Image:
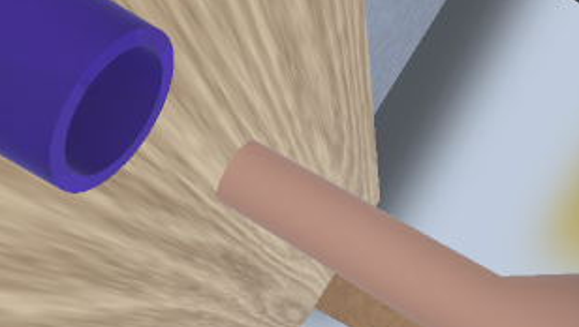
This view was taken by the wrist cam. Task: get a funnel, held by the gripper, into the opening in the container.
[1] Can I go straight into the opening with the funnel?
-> Yes. It's lined up and straight, so slide it straight in.
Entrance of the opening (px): (116, 112)
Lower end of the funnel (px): (237, 170)
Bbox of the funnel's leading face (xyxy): [216, 139, 257, 201]
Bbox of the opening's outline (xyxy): [65, 46, 162, 176]
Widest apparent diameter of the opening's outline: 147 px
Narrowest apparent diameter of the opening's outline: 68 px
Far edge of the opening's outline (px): (143, 127)
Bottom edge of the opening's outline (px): (78, 175)
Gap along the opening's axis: 18.6 mm
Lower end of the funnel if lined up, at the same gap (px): (227, 177)
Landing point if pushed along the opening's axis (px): (129, 107)
